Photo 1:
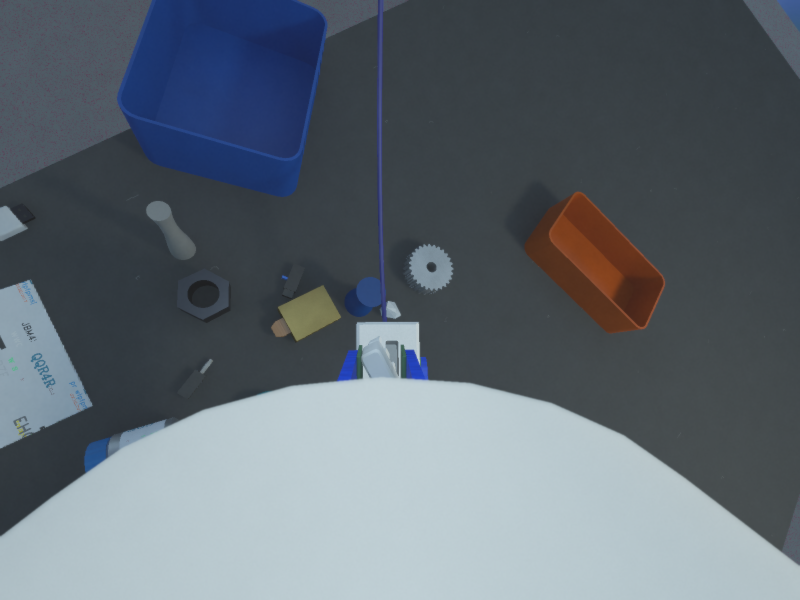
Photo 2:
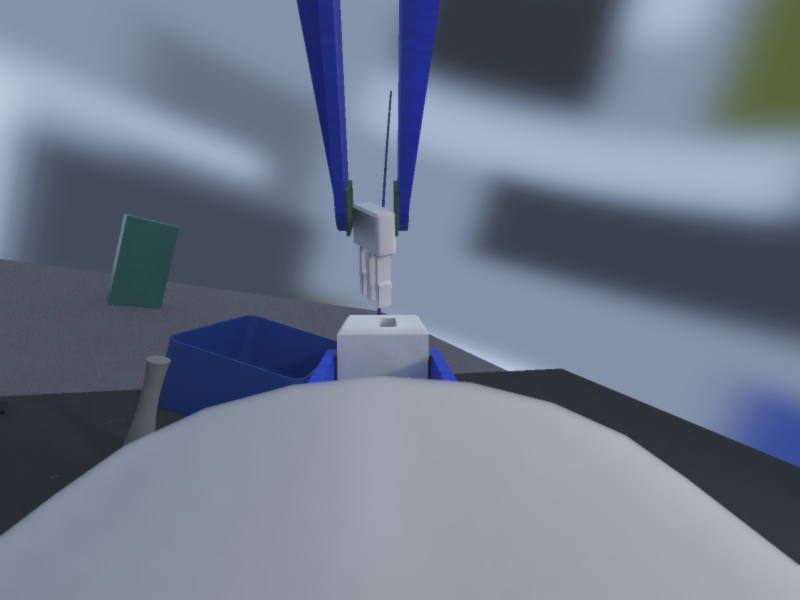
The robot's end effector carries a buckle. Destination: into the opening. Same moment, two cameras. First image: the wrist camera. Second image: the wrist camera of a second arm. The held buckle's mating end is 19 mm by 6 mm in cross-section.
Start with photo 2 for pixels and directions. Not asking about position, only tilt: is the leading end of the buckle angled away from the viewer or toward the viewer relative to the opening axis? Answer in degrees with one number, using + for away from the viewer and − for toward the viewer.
19
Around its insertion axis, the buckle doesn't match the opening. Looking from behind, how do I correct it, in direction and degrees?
Clockwise by 27°
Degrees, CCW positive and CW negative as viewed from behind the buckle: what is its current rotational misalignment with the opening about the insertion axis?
27°
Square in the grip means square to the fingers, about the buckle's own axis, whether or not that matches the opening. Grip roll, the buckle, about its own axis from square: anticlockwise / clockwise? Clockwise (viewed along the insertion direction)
Anticlockwise
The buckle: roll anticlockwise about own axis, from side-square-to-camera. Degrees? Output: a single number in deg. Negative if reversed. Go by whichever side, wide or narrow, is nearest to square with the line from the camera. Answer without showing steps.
25
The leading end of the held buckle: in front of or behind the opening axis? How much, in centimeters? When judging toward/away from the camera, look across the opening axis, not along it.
0.28 cm behind
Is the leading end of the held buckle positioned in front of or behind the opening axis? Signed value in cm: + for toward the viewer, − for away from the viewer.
-0.28
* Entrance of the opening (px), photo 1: [392, 359]
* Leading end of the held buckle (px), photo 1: [382, 352]
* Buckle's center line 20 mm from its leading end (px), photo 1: [381, 364]
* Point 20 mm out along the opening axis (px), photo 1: [393, 356]
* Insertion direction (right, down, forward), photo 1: [-0.05, 0.22, 0.98]
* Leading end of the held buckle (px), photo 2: [375, 298]
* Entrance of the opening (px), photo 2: [387, 322]
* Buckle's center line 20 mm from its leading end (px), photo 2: [373, 253]
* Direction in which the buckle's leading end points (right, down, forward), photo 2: [0.00, 0.90, 0.44]
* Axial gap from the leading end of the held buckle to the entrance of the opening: 0.96 cm
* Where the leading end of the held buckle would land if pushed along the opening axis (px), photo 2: [375, 321]
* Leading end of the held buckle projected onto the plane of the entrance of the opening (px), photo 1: [382, 354]
